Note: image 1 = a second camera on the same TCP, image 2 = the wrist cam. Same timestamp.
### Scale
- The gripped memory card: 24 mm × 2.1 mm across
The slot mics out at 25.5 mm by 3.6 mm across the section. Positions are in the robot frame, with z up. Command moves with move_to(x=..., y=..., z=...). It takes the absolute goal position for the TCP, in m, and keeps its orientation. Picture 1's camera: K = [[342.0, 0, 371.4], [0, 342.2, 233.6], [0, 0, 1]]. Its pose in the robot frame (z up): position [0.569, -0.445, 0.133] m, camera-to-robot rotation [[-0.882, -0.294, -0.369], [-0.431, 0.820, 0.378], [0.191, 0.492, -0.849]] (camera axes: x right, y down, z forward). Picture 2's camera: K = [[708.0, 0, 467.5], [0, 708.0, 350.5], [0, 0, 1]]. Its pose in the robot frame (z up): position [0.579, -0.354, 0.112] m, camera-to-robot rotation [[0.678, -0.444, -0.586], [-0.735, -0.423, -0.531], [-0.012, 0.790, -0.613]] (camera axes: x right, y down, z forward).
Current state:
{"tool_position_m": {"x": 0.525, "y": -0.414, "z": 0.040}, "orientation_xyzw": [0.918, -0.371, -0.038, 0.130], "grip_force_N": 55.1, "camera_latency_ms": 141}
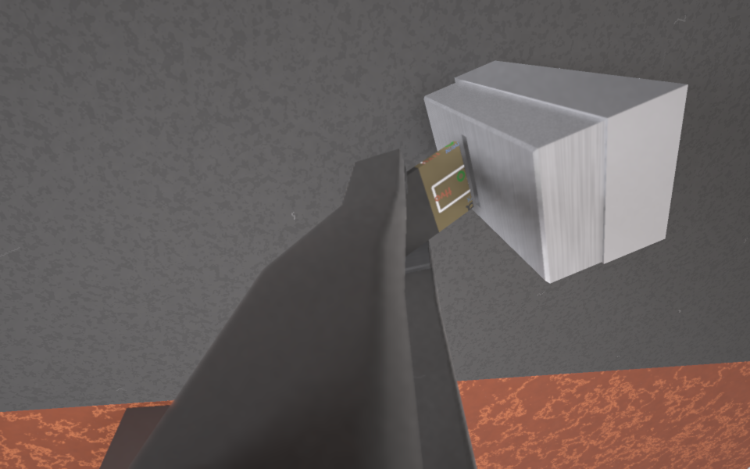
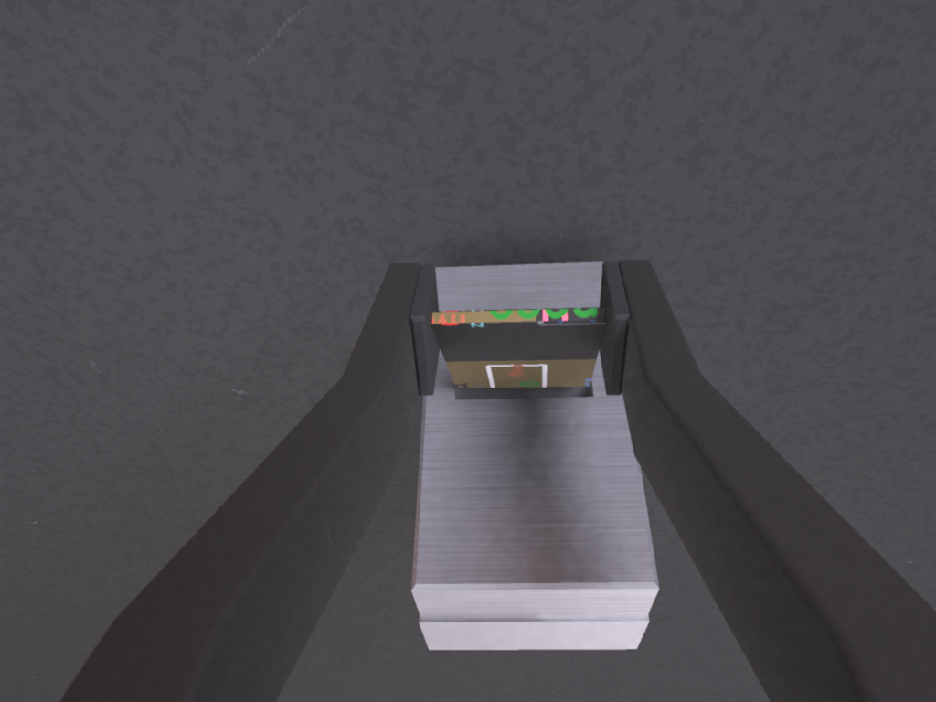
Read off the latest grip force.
55.1 N
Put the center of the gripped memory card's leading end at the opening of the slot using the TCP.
move_to(x=0.523, y=-0.416, z=0.040)
